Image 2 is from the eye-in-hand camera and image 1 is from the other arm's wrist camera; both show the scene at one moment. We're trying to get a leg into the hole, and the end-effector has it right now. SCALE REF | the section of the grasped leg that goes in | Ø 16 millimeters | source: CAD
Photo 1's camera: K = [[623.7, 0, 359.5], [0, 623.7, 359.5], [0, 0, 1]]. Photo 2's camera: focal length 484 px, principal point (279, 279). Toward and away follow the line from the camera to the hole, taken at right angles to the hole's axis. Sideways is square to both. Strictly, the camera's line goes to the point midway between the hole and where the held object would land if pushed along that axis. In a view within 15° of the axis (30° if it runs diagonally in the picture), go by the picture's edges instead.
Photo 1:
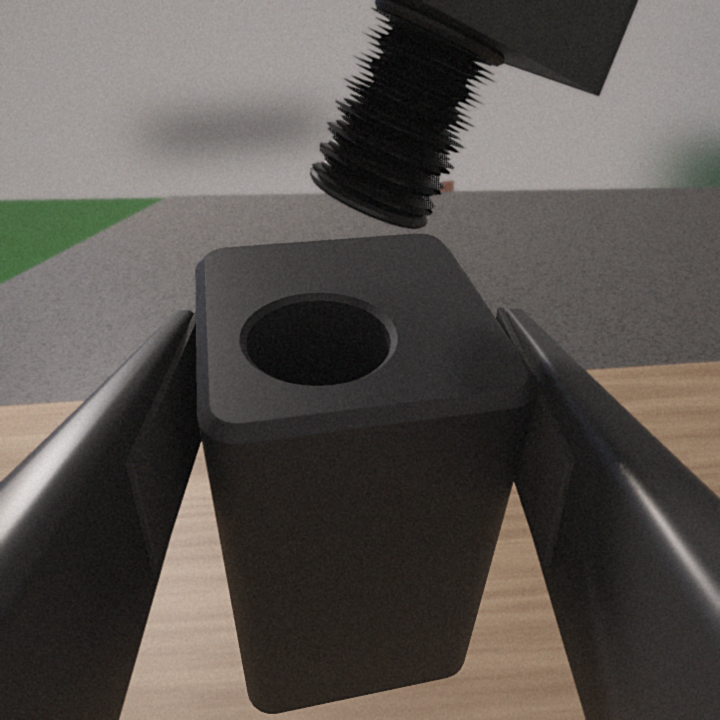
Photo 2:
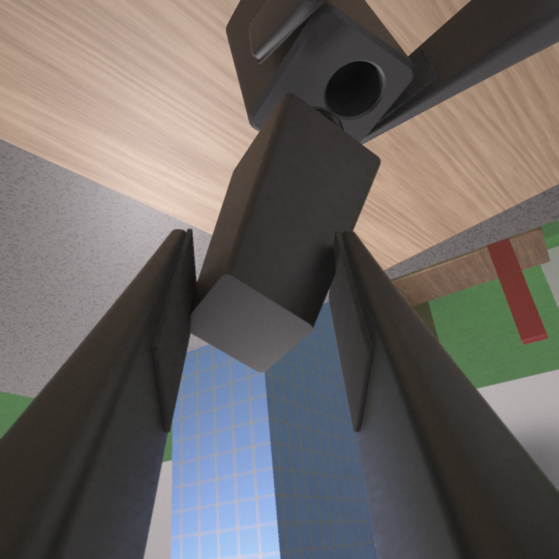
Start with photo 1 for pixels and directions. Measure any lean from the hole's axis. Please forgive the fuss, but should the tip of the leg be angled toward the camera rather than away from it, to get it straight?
No
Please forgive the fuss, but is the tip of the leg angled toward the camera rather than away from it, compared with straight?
Yes
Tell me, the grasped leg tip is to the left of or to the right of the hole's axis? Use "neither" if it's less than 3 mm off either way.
Right
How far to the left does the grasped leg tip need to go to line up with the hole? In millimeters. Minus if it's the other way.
5.5
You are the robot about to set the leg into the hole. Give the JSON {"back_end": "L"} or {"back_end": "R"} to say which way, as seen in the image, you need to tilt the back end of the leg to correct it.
{"back_end": "L"}
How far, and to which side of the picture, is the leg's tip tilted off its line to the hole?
22° to the left
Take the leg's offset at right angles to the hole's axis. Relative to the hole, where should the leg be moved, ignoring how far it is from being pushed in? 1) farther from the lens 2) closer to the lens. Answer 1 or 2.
2
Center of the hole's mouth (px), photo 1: (318, 334)
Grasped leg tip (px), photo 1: (367, 201)
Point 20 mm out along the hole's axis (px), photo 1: (316, 164)
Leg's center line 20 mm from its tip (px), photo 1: (441, 29)
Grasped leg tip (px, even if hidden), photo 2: (316, 133)
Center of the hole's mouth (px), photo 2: (354, 91)
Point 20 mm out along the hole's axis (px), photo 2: (376, 130)
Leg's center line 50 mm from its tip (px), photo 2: (277, 239)
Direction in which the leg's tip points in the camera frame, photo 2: [0.21, -0.64, 0.74]
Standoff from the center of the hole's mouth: 10.5 mm
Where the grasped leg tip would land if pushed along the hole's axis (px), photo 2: (308, 113)
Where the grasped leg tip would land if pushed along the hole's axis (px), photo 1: (364, 276)
